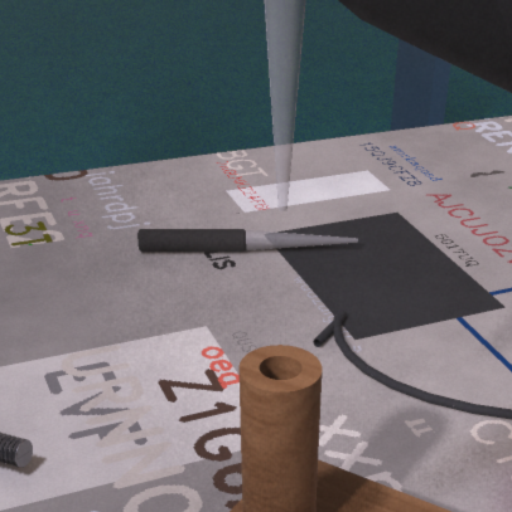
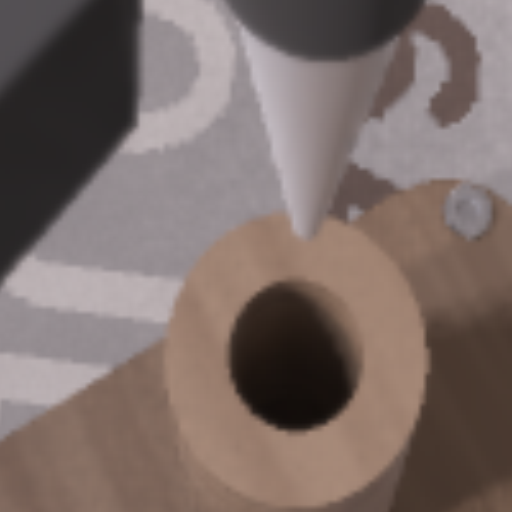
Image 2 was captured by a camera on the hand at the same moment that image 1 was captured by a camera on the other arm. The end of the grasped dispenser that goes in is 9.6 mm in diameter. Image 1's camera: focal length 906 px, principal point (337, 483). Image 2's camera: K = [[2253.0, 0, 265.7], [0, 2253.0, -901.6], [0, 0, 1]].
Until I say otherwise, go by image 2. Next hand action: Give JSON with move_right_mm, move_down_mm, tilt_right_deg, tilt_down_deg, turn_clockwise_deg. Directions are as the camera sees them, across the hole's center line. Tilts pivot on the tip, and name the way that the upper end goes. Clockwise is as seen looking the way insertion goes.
{"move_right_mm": -0.3, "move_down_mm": 0.3, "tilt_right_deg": 0, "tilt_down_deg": 0, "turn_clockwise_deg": 0}
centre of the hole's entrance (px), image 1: (280, 367)
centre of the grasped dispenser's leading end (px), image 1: (282, 209)
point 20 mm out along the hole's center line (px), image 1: (281, 298)
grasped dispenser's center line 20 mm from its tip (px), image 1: (283, 118)
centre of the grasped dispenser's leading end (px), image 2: (307, 224)
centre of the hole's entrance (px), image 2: (295, 354)
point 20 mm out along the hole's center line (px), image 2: (298, 301)
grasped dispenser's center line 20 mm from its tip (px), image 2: (312, 142)
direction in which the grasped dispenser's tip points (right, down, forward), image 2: [0.00, 0.63, 0.78]
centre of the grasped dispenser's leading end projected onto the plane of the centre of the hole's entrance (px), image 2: (299, 349)
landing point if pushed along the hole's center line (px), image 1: (281, 366)
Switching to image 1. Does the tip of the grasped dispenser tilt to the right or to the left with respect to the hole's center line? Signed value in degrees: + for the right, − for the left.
0
